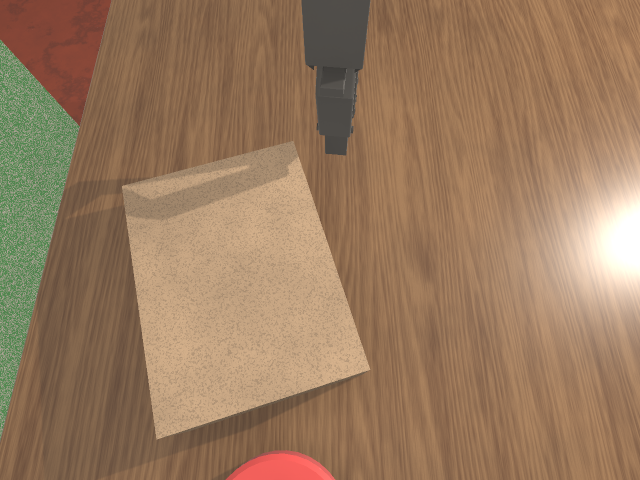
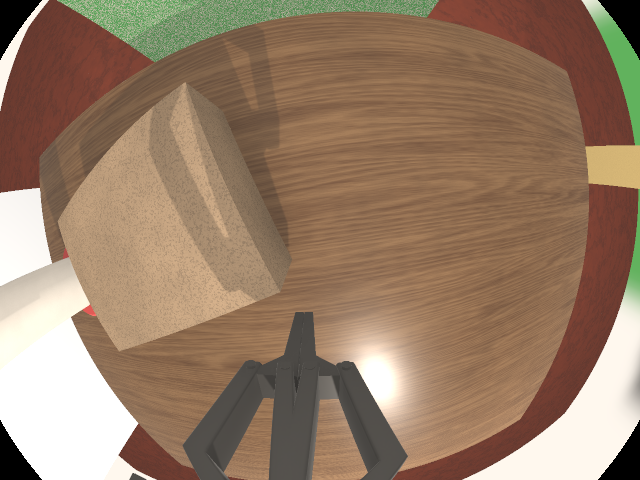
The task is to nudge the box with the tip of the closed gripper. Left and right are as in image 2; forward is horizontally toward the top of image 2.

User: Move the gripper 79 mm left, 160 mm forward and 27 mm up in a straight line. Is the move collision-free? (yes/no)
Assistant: no
